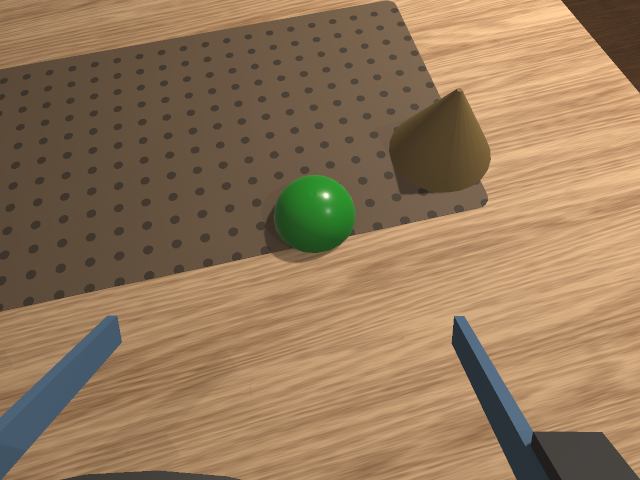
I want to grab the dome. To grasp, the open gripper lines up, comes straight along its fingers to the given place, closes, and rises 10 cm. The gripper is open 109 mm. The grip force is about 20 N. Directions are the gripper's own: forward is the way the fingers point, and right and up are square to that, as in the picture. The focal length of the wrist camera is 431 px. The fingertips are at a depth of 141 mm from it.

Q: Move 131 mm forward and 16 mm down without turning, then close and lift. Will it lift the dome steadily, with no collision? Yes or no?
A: No
